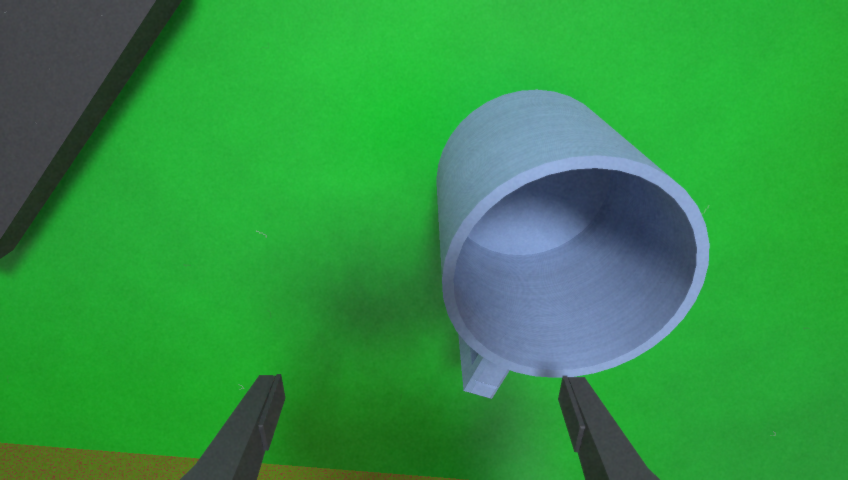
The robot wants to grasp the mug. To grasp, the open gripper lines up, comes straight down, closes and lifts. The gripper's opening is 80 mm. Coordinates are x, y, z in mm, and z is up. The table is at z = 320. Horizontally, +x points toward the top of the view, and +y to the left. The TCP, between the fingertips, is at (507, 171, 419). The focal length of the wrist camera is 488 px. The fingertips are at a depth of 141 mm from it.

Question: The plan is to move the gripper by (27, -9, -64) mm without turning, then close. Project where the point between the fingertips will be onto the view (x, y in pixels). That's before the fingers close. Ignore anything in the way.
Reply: (447, 207)

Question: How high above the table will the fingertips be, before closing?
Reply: 36 mm

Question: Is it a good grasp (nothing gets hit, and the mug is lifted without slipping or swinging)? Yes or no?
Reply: Yes
